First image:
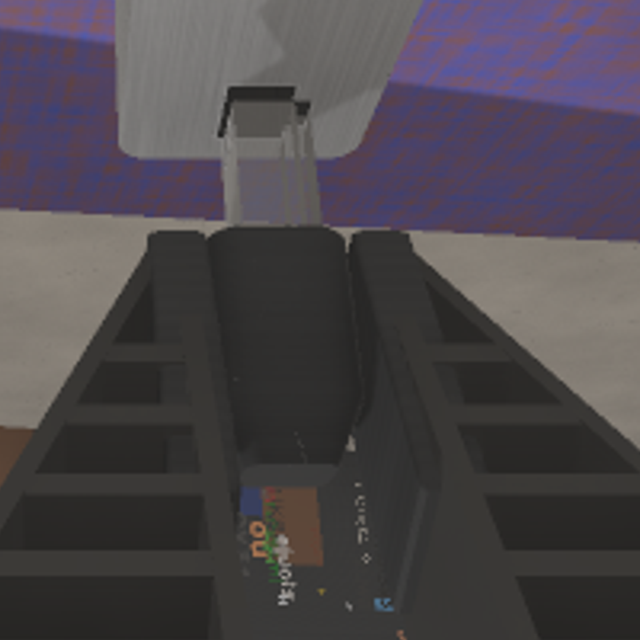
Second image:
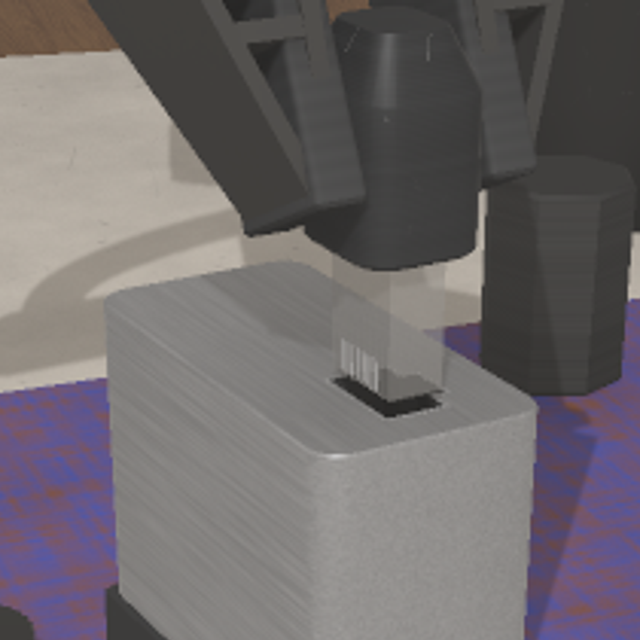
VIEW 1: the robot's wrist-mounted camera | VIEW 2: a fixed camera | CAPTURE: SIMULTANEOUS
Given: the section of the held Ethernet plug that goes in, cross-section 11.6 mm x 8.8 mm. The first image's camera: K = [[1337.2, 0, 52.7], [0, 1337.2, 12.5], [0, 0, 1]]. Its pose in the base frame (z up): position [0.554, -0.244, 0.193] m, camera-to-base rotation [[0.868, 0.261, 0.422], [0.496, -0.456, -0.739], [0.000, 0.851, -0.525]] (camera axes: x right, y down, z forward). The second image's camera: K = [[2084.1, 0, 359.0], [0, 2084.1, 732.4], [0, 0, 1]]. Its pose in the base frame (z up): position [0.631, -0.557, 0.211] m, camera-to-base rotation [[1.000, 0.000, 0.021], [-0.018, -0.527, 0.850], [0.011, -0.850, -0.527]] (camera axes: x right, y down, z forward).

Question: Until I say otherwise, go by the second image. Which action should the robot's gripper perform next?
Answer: It's lined up and straight, so guide it straight in.
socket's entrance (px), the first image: (255, 112)
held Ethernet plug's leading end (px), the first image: (256, 125)
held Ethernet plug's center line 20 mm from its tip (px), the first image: (271, 300)
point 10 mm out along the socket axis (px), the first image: (262, 196)
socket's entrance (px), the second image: (385, 392)
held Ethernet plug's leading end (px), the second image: (386, 379)
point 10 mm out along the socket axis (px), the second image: (387, 303)
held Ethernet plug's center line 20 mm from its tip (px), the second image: (389, 195)
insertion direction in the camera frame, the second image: [-0.01, 0.85, 0.53]
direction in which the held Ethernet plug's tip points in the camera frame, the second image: [-0.01, 0.85, 0.53]
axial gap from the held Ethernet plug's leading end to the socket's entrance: 1.5 mm
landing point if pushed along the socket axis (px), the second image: (386, 392)
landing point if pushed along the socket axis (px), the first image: (255, 112)

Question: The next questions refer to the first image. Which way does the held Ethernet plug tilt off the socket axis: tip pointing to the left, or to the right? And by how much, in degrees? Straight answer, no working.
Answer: 0.0 degrees
